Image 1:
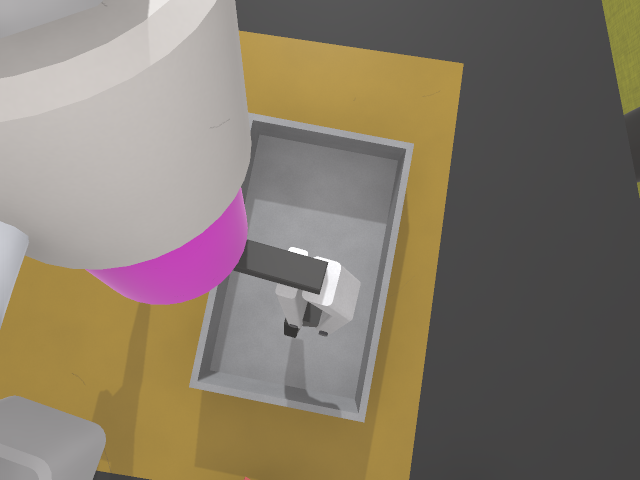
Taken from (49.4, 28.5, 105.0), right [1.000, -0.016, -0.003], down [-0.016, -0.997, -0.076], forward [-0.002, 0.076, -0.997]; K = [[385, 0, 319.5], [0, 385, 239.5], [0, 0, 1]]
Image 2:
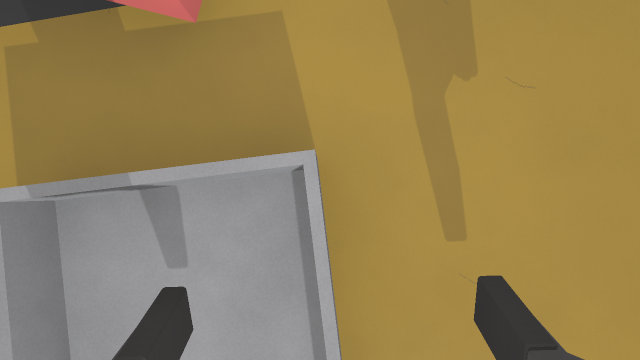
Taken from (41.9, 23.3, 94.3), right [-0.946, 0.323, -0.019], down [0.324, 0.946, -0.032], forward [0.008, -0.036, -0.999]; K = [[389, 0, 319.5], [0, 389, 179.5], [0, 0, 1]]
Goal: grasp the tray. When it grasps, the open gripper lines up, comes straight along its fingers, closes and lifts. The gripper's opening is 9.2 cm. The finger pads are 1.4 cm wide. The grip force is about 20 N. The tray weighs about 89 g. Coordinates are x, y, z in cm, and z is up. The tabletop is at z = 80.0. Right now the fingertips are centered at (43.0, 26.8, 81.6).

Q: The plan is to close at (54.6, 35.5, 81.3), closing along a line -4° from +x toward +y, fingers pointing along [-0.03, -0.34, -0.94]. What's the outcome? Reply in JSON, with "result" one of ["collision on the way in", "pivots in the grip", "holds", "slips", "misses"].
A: {"result": "collision on the way in"}
